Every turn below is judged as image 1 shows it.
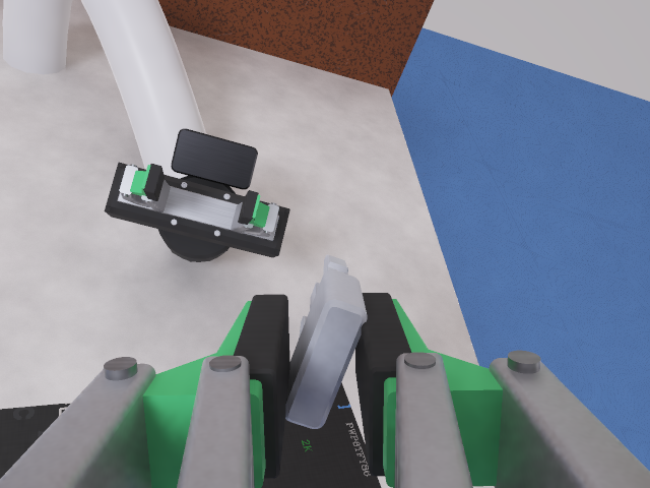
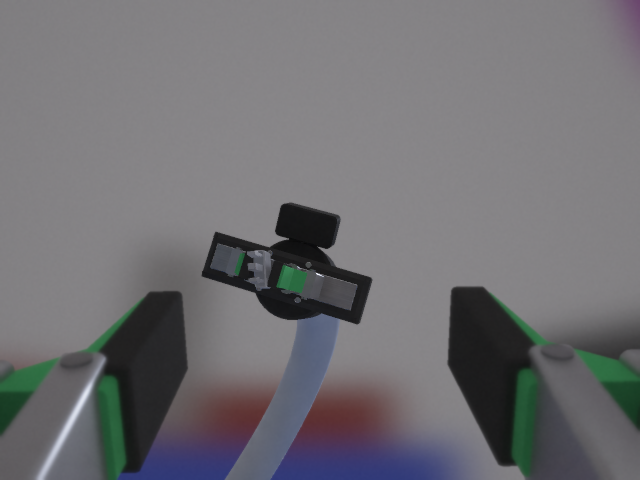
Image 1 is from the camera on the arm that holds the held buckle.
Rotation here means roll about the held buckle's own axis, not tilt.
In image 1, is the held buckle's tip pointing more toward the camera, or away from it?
away
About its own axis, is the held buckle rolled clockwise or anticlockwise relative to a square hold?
clockwise
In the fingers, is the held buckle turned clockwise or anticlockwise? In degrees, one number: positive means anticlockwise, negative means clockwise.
-21
